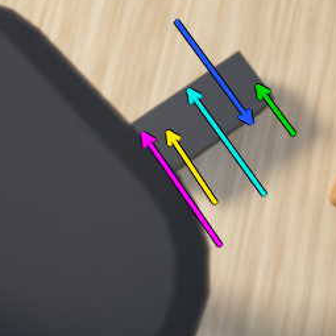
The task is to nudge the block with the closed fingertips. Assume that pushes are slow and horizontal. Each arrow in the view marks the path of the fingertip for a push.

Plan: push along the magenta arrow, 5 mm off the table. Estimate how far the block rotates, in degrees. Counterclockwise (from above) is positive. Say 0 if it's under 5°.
-49
